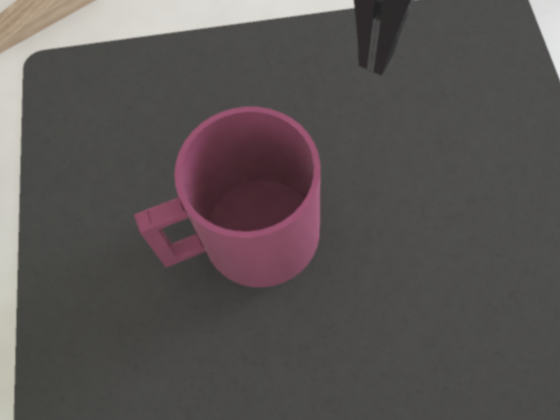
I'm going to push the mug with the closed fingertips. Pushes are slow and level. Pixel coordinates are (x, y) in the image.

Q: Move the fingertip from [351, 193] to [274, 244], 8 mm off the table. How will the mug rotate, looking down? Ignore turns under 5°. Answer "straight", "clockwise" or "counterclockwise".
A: clockwise
